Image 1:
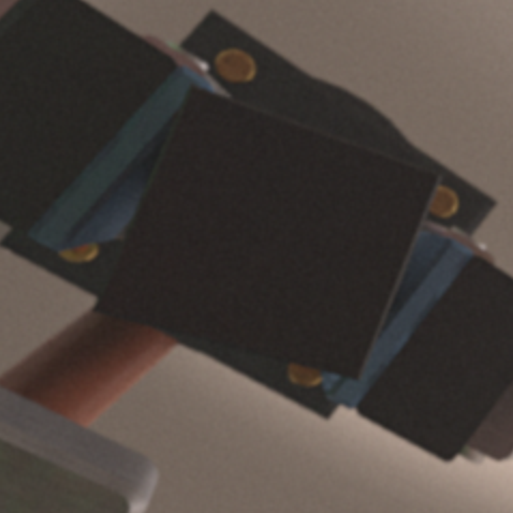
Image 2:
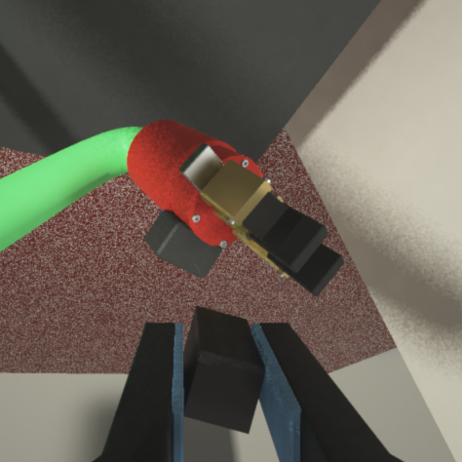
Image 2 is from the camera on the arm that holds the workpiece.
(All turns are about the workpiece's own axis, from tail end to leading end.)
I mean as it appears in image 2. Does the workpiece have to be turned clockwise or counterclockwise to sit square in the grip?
Counterclockwise
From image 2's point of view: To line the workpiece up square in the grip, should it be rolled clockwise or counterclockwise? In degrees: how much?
Counterclockwise, 15°
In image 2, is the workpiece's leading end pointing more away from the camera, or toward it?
Away
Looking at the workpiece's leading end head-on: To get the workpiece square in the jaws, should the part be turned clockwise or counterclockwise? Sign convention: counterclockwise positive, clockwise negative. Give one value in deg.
-15
